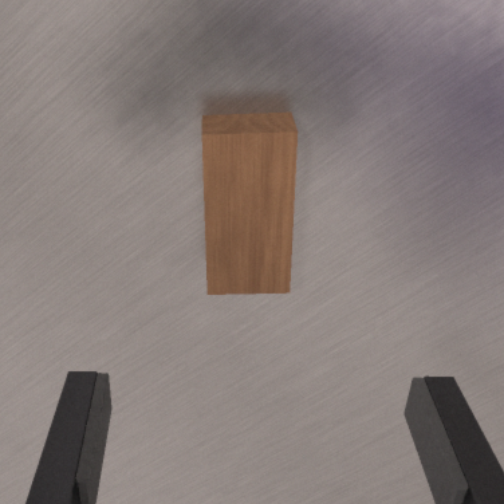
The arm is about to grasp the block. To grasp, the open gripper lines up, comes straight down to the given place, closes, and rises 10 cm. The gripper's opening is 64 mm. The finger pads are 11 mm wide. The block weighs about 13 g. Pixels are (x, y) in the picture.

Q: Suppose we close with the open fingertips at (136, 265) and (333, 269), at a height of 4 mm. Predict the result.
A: It's held firmly, and lifts cleanly.
